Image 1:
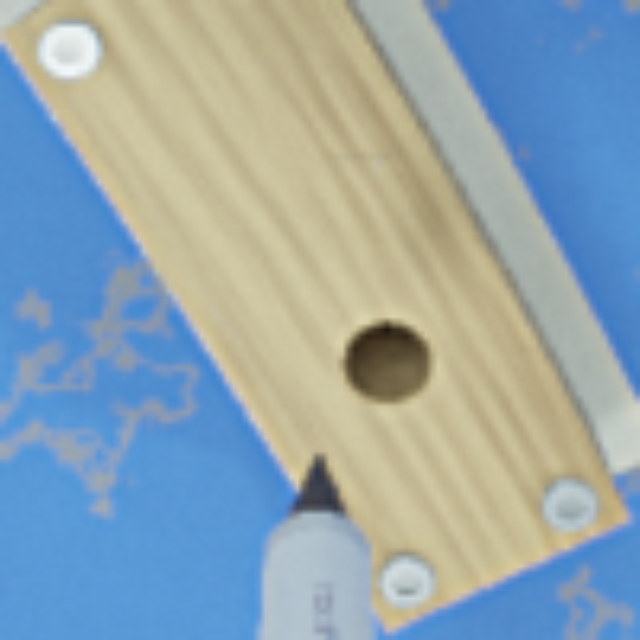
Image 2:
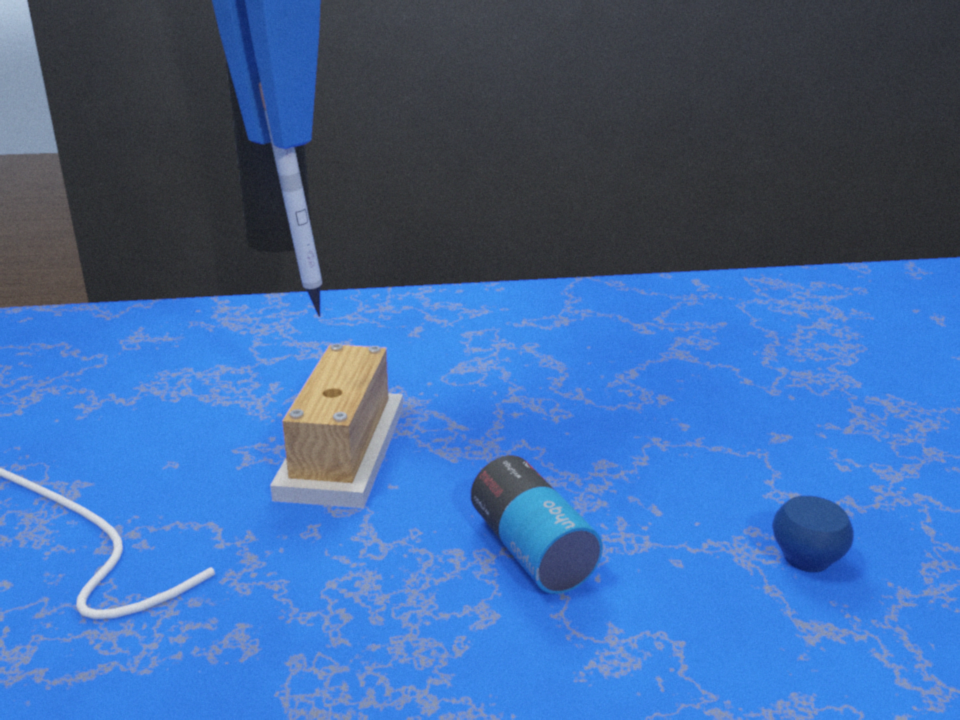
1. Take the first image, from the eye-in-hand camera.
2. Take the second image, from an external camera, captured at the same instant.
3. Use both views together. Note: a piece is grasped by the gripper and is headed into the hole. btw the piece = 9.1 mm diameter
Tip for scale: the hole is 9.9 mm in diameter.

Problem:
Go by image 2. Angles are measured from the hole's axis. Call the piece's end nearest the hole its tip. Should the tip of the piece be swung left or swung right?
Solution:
It should be swung left.
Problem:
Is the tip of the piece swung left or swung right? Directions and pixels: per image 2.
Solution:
It's swung right.
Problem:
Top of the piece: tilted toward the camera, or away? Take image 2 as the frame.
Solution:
Toward
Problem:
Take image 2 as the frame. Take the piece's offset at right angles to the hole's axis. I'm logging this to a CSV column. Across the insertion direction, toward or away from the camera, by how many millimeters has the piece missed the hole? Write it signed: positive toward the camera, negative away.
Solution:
-7.0
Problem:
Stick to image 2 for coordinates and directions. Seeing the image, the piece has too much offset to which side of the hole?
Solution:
The left
